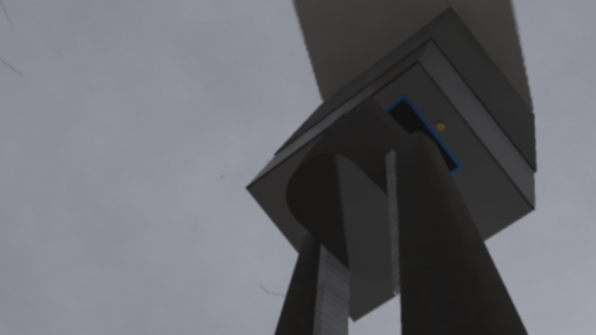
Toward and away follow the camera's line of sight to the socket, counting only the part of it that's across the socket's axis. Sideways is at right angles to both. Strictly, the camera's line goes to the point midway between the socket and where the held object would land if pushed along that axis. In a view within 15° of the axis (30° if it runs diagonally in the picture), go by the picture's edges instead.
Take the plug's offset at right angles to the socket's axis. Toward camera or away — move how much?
4.1 mm away from the camera.
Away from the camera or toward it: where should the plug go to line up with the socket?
Away from it
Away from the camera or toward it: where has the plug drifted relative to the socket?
Toward it
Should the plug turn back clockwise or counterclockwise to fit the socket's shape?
clockwise
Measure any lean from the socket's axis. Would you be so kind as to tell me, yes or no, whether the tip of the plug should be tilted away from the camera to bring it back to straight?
No
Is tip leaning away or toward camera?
away
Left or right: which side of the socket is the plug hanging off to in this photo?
left
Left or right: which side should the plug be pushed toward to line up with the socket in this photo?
right
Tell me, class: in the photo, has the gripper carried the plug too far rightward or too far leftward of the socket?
It has carried it too far leftward.
